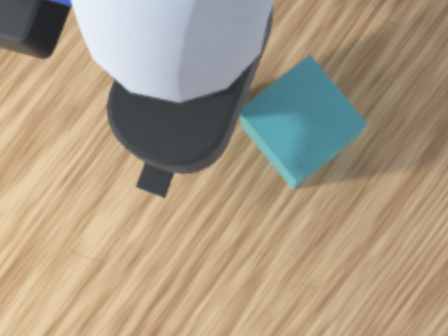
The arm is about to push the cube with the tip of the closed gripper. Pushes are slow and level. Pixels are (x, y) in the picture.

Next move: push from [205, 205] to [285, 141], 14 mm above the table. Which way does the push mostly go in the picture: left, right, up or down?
right

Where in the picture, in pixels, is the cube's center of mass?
[300, 125]

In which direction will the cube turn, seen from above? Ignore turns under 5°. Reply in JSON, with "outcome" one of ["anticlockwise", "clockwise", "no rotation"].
{"outcome": "no rotation"}
